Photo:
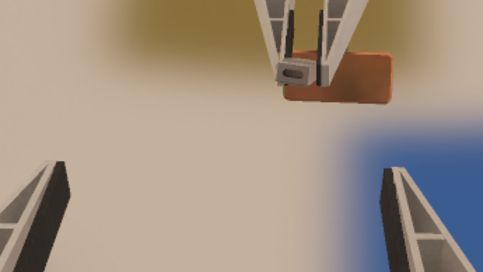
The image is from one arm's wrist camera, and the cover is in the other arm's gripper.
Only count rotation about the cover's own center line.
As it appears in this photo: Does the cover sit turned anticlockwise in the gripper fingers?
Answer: no
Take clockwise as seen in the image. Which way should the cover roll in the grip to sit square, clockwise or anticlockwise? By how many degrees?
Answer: 7° anticlockwise
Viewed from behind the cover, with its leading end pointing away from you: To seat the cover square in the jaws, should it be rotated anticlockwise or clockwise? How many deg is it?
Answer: 7° clockwise
